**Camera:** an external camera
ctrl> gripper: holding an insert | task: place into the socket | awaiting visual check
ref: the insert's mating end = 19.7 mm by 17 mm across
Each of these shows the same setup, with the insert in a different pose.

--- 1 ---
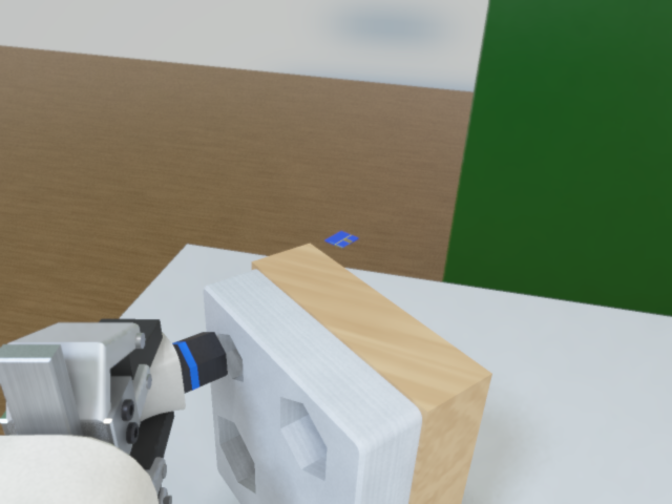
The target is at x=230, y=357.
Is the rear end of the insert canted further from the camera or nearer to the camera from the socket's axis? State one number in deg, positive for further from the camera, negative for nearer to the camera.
0
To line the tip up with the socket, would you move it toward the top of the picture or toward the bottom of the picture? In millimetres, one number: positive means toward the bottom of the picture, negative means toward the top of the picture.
3.7

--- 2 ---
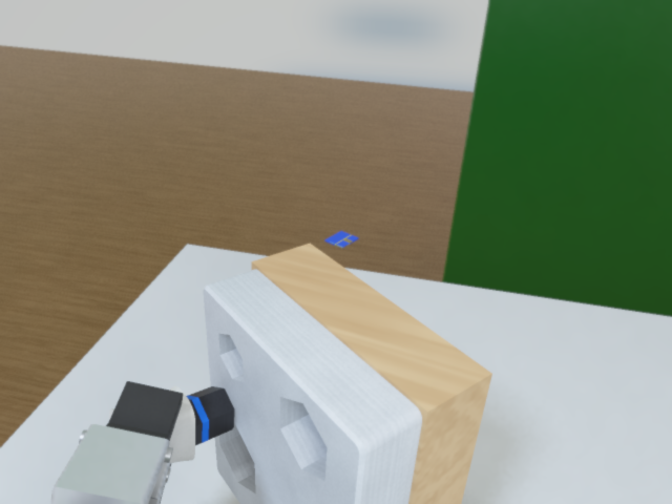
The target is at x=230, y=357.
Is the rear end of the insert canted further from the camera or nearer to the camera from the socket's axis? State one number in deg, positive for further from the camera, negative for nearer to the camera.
-5
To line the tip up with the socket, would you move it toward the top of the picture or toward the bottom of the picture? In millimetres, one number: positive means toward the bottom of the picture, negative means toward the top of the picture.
-16.3

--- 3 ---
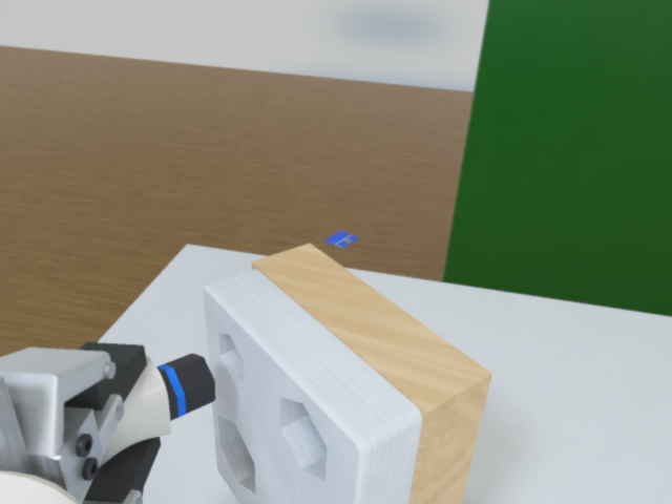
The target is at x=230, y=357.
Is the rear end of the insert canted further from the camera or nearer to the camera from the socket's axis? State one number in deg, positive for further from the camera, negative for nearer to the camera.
0
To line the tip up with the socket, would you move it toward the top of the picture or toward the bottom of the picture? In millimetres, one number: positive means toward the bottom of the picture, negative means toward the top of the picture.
-2.6
